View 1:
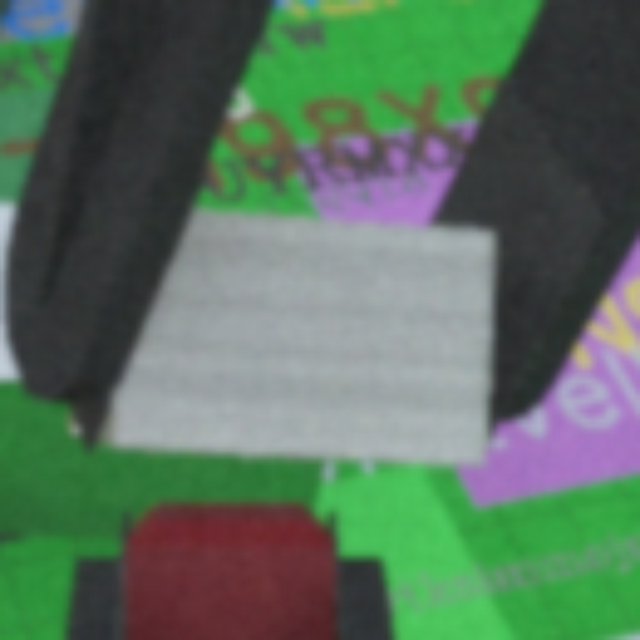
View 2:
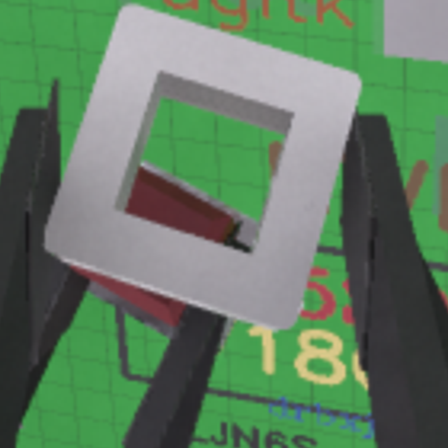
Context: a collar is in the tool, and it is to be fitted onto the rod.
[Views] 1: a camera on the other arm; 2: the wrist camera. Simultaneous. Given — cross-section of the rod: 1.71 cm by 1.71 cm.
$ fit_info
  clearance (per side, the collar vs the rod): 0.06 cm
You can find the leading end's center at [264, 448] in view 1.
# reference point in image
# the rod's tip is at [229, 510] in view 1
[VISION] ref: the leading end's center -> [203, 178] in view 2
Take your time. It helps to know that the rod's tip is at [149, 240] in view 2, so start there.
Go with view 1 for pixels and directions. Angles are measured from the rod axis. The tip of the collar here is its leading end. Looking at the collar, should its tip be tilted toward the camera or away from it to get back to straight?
away
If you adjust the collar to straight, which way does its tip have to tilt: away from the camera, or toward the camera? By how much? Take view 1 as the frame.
Away from the camera, 2 degrees
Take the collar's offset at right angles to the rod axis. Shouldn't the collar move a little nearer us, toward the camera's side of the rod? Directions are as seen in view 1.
Yes
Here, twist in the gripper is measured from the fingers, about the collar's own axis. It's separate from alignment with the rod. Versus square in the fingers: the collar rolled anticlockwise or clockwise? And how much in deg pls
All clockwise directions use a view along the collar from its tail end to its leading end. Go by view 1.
Clockwise, 16 degrees
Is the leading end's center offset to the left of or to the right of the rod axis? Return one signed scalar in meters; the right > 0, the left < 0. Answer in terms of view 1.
0.0031
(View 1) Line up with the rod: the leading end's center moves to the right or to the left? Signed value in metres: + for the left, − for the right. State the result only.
0.0031
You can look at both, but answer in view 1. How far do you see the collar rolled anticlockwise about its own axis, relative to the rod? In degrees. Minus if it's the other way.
11
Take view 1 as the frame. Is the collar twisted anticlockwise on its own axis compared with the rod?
Yes
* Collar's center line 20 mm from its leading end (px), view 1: [276, 231]
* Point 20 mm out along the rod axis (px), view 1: [229, 279]
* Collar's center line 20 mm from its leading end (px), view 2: [205, 160]
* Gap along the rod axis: 0.0046 m
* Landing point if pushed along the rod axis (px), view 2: [205, 181]
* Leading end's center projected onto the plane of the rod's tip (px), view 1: [264, 498]
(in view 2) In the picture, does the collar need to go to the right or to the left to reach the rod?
It needs to go to the left.
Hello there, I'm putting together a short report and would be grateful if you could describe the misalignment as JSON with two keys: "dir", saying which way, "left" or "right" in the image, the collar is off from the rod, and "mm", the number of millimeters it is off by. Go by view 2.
{"dir": "right", "mm": 7.9}
